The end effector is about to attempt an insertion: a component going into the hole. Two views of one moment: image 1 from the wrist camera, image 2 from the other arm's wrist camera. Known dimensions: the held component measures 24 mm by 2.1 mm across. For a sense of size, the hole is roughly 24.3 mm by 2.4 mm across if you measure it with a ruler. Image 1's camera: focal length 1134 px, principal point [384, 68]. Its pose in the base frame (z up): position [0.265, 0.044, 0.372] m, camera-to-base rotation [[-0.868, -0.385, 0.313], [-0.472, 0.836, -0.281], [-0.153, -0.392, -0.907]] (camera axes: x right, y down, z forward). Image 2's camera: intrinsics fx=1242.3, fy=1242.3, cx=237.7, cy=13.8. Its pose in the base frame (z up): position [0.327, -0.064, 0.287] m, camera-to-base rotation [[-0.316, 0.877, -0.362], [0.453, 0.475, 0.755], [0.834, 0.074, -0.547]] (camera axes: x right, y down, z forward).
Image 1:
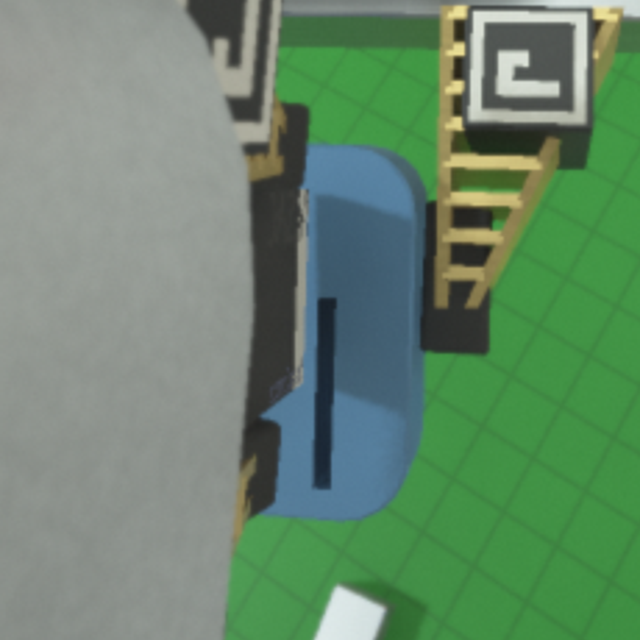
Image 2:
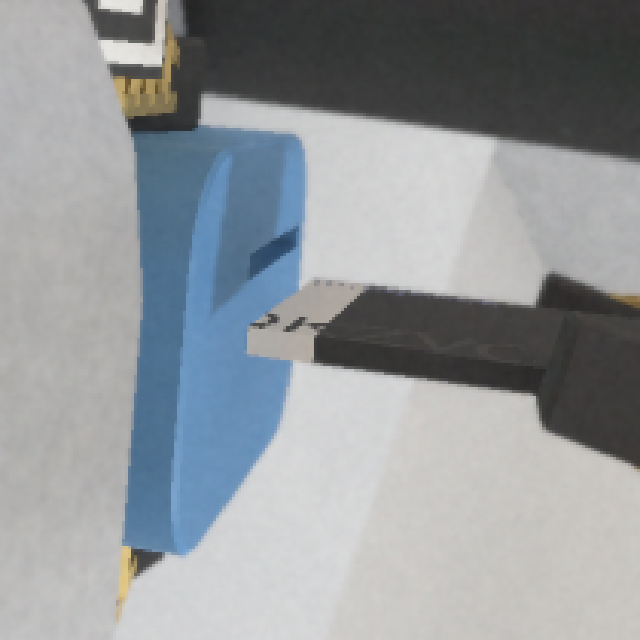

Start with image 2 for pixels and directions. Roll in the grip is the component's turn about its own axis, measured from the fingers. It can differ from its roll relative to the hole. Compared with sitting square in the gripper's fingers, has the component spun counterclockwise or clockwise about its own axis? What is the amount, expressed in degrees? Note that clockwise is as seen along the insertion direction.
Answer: Counterclockwise, 4.4 deg
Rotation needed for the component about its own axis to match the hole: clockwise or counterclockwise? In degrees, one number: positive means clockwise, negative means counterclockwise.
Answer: 0.6
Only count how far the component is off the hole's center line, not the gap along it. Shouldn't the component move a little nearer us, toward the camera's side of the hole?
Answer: No
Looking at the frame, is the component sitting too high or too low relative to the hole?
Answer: Too low
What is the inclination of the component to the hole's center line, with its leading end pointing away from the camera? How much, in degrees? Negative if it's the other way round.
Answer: 2.9
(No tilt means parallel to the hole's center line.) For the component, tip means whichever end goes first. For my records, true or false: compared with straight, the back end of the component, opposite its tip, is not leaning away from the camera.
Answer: True
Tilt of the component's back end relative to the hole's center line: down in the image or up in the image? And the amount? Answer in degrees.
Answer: Down, 0.3 deg
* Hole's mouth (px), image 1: [324, 393]
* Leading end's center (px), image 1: [298, 284]
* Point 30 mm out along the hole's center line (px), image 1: [266, 459]
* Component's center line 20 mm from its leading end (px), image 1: [258, 299]
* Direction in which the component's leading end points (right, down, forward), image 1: [0.14, 0.10, 0.98]
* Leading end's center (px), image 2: [281, 311]
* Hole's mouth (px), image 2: [275, 250]
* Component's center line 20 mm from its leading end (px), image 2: [516, 343]
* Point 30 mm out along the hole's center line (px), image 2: [589, 286]
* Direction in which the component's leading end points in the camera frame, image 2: [-0.96, -0.06, 0.28]
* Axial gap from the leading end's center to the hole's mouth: 3.6 mm
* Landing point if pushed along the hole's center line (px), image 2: [241, 306]
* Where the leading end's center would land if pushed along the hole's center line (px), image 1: [304, 281]
